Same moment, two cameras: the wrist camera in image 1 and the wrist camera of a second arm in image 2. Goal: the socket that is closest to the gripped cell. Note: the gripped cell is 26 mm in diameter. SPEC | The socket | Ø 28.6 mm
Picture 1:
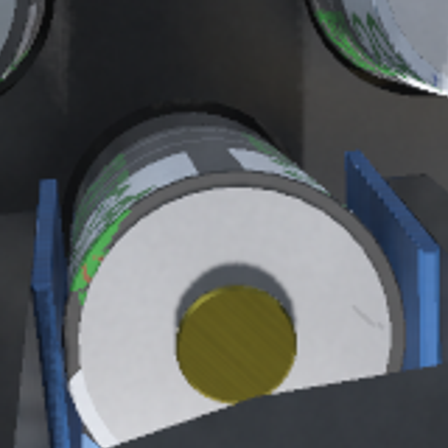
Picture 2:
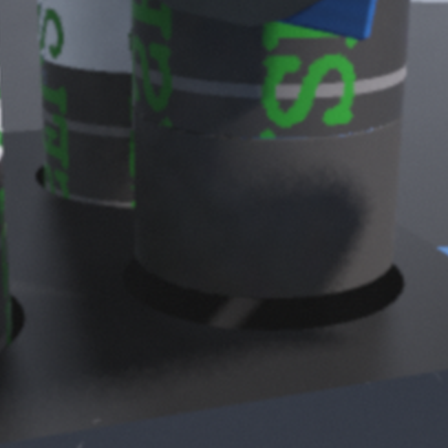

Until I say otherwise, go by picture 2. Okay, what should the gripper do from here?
It's lined up and straight, so push it straight in.
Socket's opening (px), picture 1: (186, 226)
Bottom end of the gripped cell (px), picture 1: (188, 229)
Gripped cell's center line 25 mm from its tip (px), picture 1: (207, 274)
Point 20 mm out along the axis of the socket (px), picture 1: (200, 260)
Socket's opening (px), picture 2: (263, 274)
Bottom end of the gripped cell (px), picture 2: (263, 253)
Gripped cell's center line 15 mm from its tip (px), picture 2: (267, 107)
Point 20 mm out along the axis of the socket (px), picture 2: (268, 79)
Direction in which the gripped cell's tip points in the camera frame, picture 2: [-0.02, 0.93, 0.37]
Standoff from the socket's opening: 2.2 mm
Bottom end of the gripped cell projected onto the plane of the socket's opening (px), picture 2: (263, 274)
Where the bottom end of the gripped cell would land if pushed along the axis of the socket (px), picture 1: (187, 225)
